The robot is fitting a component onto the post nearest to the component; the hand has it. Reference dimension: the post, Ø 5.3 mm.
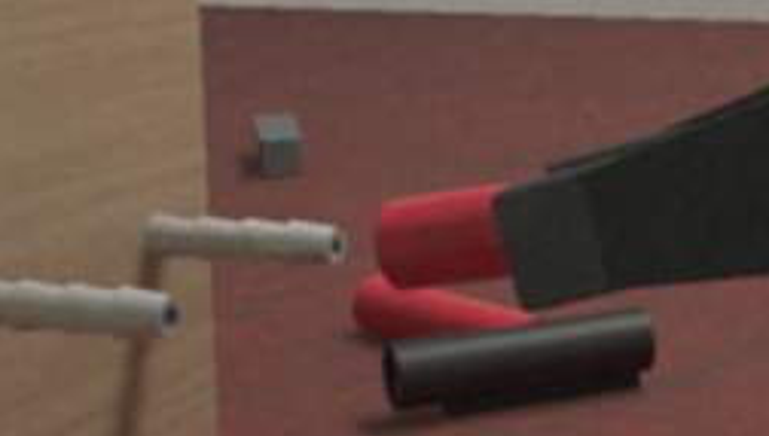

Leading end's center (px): (397, 246)
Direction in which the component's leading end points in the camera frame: [-0.88, 0.21, 0.42]
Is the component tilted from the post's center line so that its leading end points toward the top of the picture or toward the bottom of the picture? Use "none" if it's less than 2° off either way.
Down
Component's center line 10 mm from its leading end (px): (471, 236)
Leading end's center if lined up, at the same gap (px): (403, 249)
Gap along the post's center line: 0.0089 m
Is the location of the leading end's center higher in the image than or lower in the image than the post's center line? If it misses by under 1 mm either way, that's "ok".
ok
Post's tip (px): (336, 246)
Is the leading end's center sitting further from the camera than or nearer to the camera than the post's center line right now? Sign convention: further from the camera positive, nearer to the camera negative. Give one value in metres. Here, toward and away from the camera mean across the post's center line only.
-0.0016
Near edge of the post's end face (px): (327, 245)
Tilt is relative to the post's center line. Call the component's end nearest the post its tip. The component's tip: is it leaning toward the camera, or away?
away
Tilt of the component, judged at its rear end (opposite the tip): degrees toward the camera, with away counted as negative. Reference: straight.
4°
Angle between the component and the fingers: 9°
